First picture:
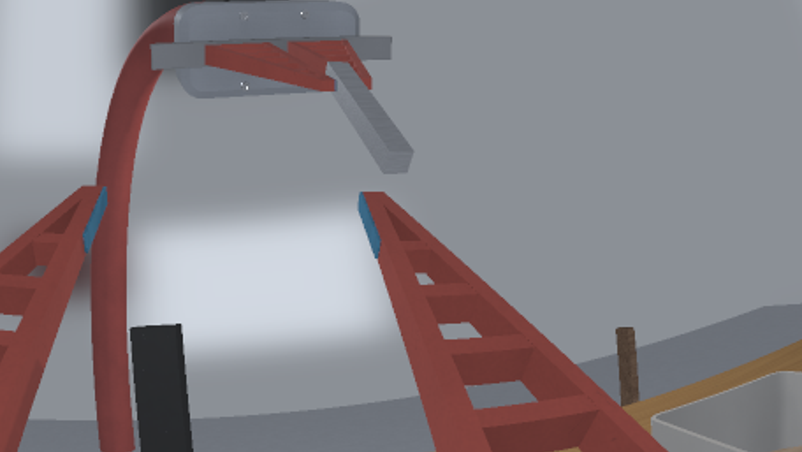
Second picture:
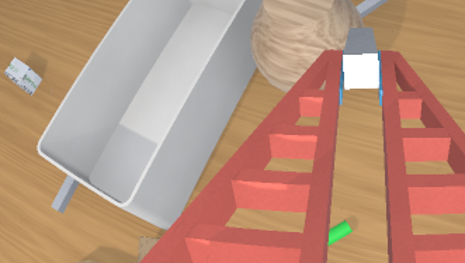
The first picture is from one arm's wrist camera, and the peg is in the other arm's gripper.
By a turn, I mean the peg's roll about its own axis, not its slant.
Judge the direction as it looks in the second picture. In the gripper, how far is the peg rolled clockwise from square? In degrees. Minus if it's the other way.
-3
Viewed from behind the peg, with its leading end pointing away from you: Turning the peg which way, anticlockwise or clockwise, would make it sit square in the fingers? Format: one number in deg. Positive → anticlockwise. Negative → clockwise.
-3
